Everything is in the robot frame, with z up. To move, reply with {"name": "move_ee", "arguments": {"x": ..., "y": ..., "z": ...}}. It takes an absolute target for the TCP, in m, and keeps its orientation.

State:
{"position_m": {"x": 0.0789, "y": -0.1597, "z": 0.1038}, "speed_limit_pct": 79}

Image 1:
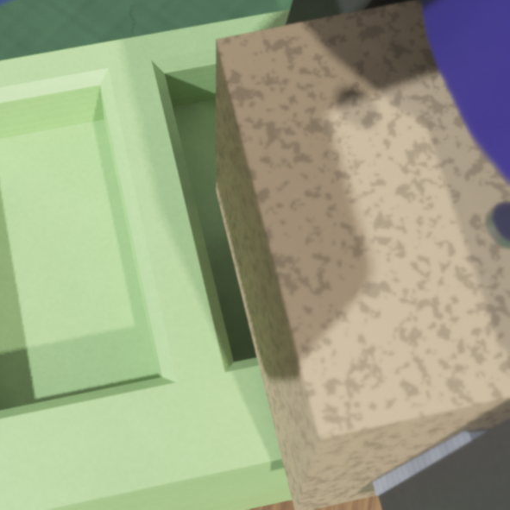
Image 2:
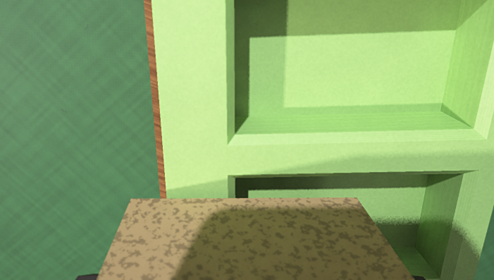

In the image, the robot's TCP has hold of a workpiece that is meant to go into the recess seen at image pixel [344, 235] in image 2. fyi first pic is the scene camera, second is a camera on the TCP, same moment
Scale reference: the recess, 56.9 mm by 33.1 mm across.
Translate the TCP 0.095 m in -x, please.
{"name": "move_ee", "arguments": {"x": -0.0161, "y": -0.1597, "z": 0.1038}}
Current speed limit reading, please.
79%
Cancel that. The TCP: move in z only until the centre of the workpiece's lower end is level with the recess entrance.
{"name": "move_ee", "arguments": {"x": 0.0789, "y": -0.1597, "z": 0.1015}}
